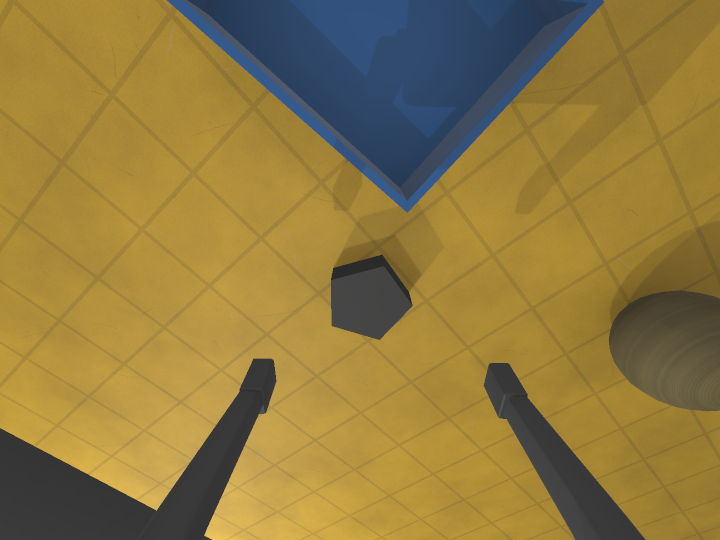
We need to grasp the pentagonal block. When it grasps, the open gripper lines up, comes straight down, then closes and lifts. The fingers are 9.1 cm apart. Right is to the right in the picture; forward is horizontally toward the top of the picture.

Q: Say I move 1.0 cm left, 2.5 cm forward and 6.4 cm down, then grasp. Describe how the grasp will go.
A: It slips out as the fingers close.

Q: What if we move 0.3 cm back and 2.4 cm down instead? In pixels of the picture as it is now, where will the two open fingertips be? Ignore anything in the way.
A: (288, 341) and (467, 344)

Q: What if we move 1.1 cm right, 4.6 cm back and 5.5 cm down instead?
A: (321, 364) and (461, 367)

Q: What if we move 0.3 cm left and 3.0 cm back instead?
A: (275, 419) and (467, 422)

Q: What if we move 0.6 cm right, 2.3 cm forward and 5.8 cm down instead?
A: (306, 266) and (467, 269)
